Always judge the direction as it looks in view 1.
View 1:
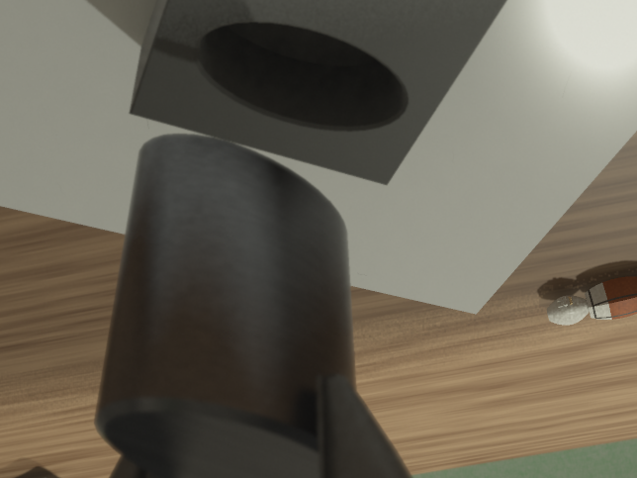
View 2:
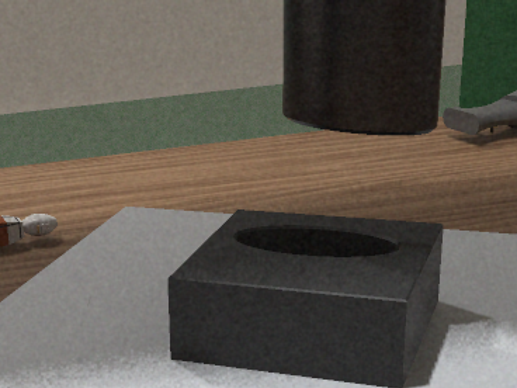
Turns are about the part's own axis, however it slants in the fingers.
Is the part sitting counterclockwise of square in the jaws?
Yes
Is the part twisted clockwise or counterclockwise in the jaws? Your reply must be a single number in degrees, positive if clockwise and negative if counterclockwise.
-25
